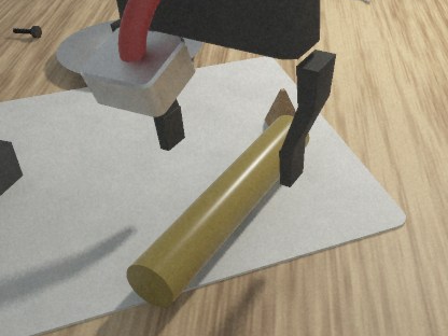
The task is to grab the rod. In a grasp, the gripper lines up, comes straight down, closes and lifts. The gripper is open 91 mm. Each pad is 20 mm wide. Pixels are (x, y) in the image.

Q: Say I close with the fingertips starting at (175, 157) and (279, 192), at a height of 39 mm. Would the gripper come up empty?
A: Yes
